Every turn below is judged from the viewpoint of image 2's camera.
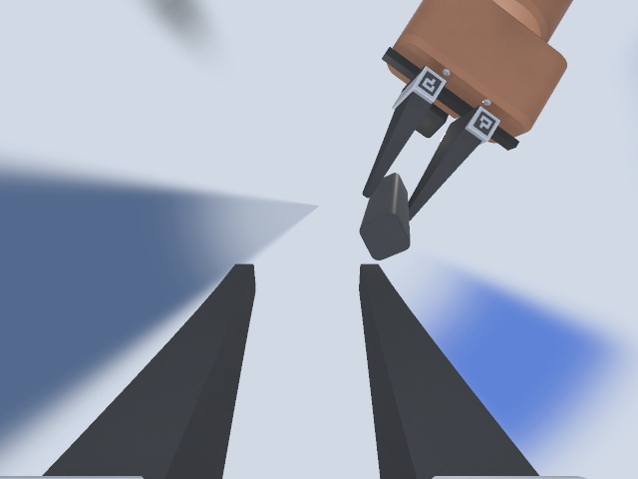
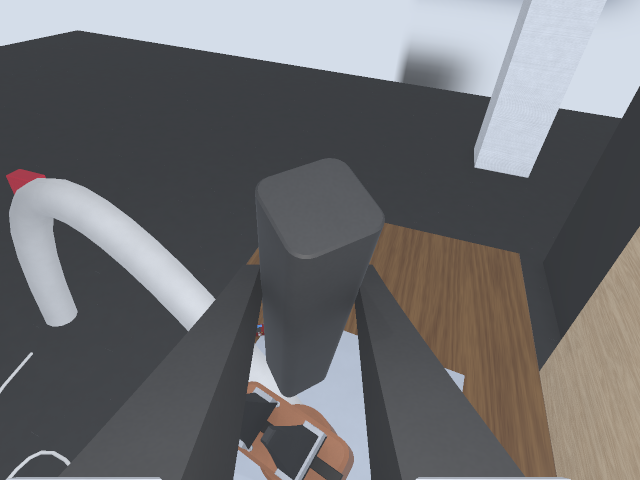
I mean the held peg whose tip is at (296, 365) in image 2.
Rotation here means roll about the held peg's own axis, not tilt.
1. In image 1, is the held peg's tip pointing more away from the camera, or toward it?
toward

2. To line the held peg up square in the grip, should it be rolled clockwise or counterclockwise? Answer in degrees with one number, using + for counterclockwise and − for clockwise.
-28.4

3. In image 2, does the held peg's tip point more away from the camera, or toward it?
away
